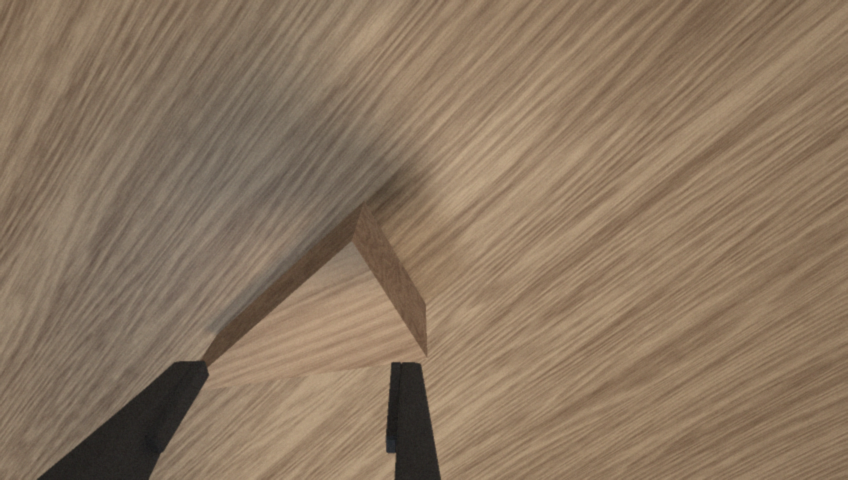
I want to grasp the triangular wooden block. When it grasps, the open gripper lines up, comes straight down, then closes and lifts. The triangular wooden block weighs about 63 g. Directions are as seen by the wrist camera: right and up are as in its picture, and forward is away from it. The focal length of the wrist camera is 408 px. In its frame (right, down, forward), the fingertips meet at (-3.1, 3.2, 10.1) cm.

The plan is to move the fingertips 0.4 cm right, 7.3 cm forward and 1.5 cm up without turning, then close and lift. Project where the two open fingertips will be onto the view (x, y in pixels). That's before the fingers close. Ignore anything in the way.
(307, 278) and (413, 280)

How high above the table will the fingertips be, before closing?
1.0 cm

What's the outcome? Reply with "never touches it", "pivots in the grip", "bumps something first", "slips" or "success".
bumps something first

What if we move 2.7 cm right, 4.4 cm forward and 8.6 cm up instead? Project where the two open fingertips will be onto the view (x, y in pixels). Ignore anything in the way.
(351, 84) and (477, 87)

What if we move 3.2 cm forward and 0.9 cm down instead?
(259, 363) and (398, 364)

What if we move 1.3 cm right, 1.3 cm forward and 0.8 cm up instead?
(279, 324) and (440, 325)
